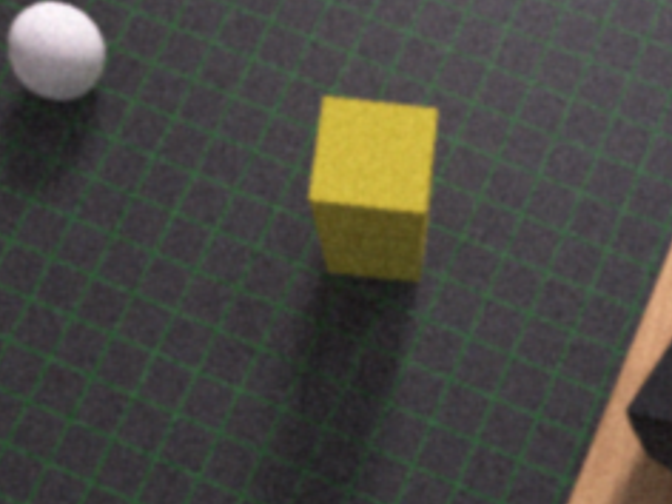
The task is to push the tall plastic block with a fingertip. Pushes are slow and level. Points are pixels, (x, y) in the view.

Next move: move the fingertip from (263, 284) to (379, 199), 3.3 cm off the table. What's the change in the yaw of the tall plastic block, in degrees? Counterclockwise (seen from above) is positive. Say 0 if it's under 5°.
0
